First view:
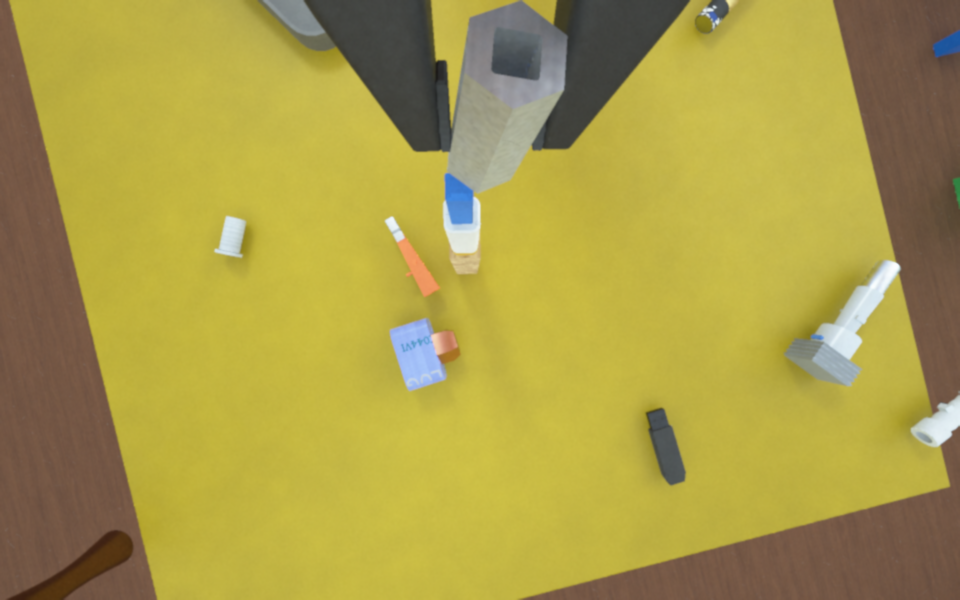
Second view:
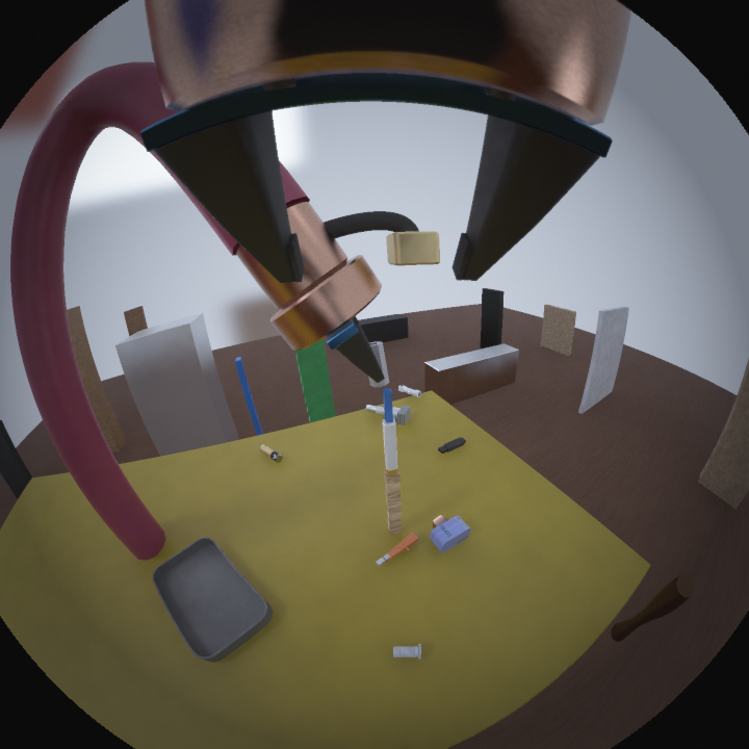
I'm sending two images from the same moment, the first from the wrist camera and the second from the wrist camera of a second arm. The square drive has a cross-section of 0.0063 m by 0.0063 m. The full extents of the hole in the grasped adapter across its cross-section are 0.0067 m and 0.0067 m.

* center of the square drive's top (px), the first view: [458, 185]
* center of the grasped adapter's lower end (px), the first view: [480, 158]
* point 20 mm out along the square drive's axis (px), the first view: [455, 153]
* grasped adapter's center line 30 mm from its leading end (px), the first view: [511, 71]
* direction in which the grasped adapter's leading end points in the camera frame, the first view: [-0.15, 0.09, 0.99]
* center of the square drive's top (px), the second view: [387, 389]
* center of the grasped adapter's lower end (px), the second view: [379, 384]
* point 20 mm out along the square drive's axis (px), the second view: [385, 366]
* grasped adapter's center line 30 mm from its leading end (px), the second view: [373, 348]
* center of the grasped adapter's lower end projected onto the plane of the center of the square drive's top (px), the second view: [380, 387]
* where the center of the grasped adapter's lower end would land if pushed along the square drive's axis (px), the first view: [479, 163]
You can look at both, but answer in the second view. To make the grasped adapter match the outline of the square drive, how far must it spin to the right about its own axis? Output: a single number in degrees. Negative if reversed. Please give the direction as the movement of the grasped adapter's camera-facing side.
7
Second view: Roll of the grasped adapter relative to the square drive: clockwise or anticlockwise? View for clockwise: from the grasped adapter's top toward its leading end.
clockwise
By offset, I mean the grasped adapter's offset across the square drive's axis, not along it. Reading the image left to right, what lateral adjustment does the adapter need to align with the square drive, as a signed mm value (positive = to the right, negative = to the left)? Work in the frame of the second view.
+5.6 mm
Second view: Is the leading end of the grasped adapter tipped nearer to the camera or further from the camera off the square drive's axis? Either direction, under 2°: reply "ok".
nearer
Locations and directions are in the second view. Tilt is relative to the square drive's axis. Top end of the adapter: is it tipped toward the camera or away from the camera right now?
away
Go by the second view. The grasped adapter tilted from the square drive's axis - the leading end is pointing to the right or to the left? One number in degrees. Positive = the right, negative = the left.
6
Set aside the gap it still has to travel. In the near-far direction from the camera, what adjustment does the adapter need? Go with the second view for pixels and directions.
Move it nearer the camera.
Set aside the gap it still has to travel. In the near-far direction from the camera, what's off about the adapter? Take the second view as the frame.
It's too far from the camera.
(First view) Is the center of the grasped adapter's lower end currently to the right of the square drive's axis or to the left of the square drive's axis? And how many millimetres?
right, 4.7 mm
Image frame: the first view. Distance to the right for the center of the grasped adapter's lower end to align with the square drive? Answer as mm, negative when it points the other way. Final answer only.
-4.7
